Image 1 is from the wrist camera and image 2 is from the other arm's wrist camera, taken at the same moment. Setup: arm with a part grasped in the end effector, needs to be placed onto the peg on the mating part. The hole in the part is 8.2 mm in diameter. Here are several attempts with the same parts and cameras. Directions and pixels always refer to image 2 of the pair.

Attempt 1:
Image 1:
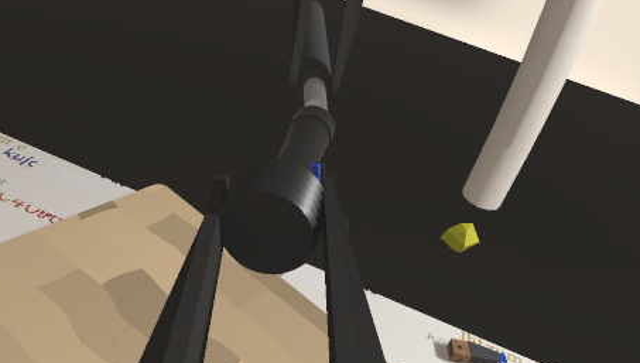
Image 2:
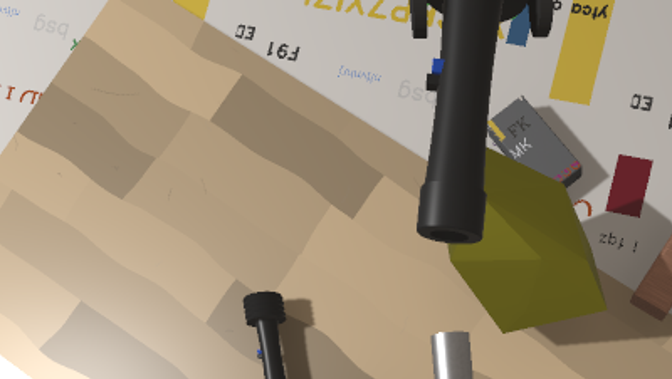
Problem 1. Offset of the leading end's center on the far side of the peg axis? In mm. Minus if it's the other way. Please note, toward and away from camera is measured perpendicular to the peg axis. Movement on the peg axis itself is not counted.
-3.1
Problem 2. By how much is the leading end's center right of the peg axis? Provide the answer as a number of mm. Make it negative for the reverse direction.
1.6
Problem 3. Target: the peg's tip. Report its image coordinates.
x=449, y=334
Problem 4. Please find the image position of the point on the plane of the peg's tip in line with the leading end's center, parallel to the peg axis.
x=457, y=331

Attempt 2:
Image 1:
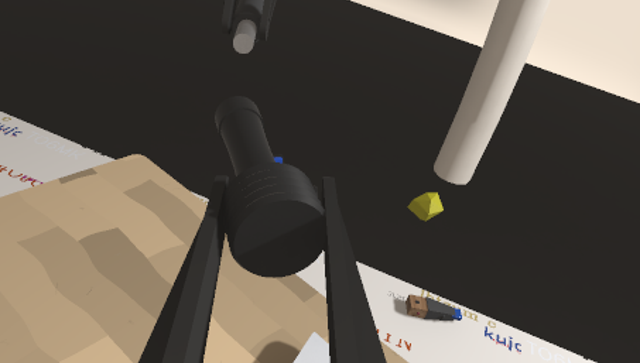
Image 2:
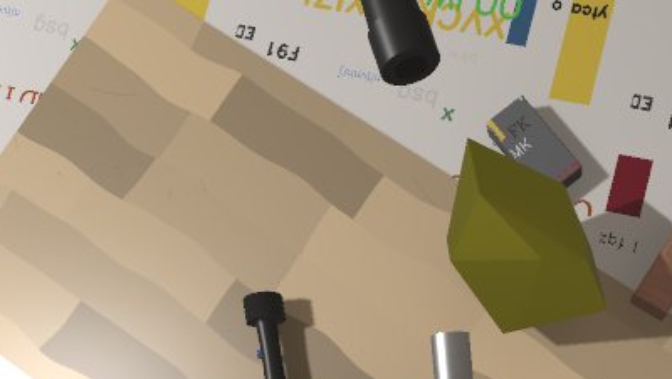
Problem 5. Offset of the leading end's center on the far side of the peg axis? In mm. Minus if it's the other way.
3.5
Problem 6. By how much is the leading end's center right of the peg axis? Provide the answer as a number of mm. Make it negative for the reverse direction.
-3.2
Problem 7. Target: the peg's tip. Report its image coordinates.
x=449, y=334
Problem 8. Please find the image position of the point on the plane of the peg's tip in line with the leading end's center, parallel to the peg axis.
x=434, y=338

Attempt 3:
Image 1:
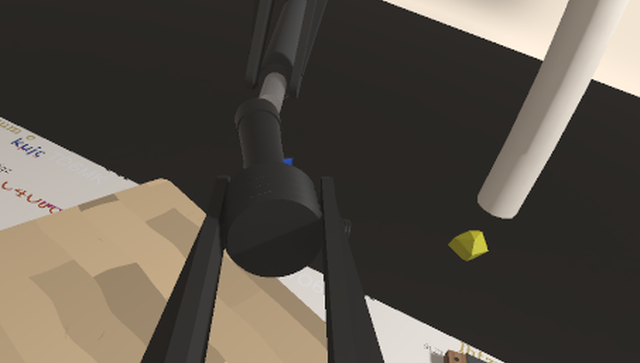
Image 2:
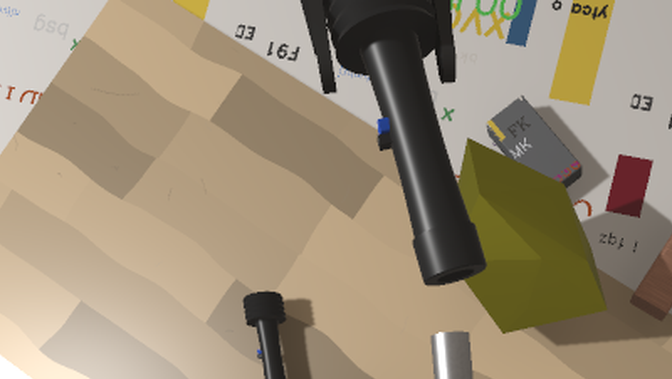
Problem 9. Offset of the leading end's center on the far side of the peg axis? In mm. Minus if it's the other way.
-0.8
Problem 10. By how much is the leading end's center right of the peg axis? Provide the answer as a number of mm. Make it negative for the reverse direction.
2.3
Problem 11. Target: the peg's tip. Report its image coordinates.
x=449, y=334
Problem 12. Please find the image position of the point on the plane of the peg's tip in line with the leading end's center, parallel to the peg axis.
x=460, y=333

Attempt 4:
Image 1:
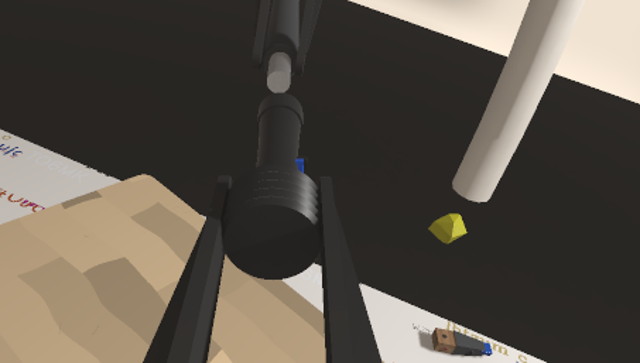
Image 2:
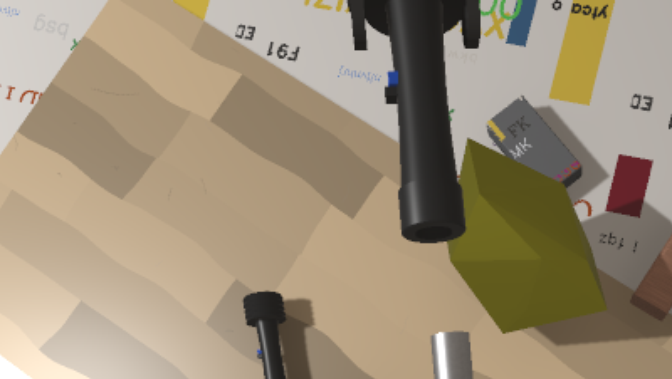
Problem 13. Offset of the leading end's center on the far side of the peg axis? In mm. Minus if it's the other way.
1.1
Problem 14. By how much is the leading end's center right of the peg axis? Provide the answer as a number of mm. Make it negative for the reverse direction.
-1.5
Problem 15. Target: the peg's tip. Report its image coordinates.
x=449, y=334
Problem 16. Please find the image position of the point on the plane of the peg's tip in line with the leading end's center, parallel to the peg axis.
x=442, y=336

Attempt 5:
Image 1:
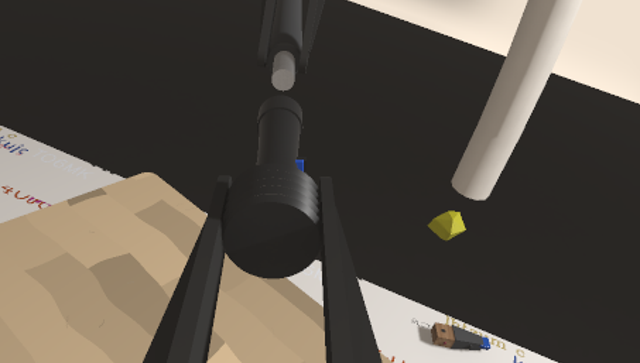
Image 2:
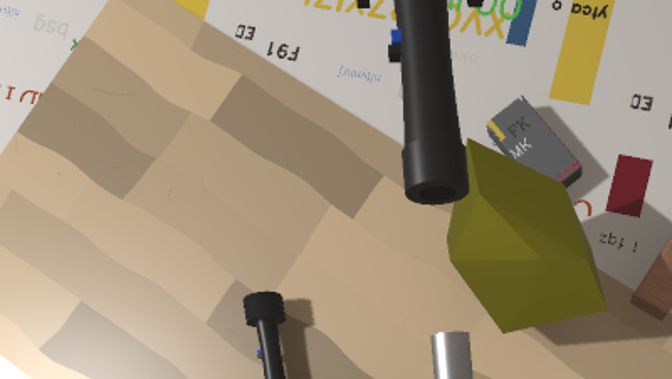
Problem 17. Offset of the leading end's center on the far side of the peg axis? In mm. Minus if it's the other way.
0.0
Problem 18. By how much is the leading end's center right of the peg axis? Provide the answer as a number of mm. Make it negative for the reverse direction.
0.0
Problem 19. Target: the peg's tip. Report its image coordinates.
x=449, y=334
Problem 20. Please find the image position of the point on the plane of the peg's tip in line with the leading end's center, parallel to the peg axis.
x=449, y=334

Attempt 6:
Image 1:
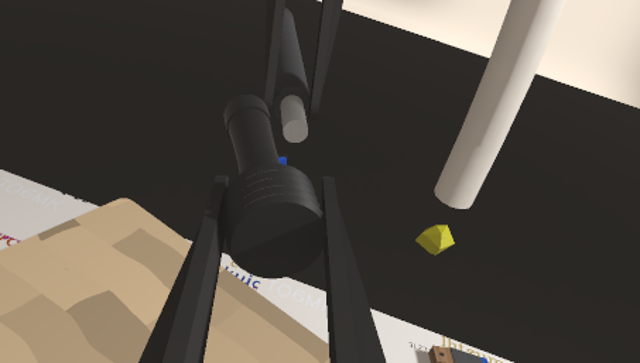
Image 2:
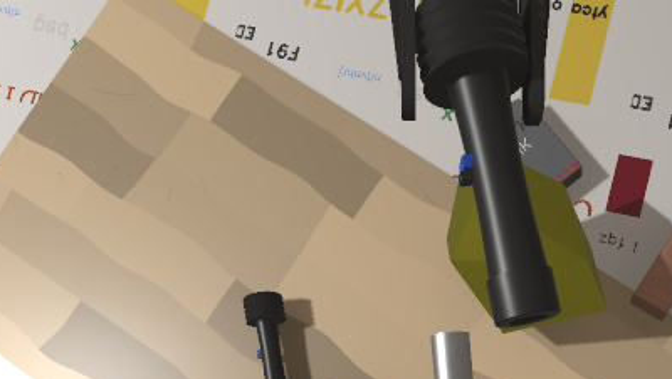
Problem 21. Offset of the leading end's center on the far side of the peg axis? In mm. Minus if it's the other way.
-4.3
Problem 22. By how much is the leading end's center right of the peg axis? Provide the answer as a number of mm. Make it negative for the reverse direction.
15.9
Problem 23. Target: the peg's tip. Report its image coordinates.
x=449, y=334
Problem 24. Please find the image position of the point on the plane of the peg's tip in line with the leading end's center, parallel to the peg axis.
x=528, y=324
